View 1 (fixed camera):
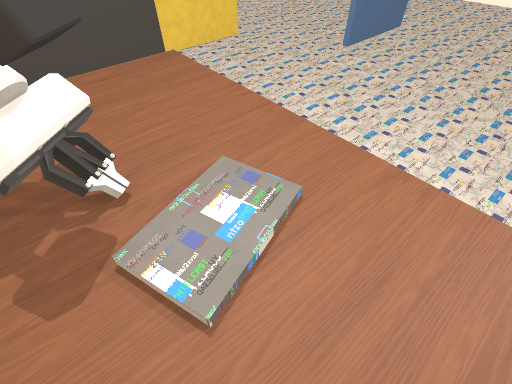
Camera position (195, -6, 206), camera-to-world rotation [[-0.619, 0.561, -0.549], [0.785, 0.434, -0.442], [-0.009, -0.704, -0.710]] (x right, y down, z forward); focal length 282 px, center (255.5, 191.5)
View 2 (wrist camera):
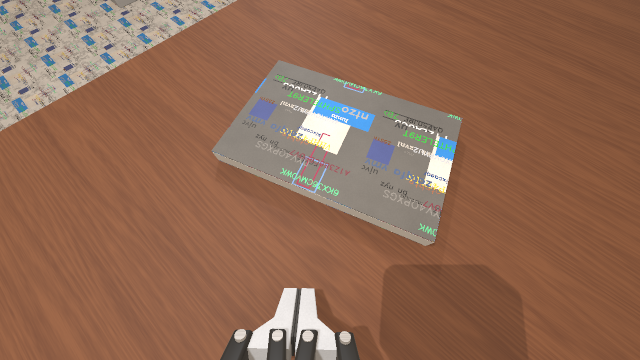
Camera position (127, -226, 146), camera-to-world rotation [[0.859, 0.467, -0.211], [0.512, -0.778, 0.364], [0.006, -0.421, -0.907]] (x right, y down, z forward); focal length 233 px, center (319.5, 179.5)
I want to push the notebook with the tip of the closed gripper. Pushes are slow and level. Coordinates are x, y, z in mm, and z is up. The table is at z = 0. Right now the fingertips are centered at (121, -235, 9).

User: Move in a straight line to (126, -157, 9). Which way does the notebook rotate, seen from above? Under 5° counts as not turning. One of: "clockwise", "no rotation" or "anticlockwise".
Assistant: anticlockwise

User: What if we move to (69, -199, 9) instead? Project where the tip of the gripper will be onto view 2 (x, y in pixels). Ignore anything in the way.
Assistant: (262, 194)

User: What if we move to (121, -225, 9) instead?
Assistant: (309, 279)
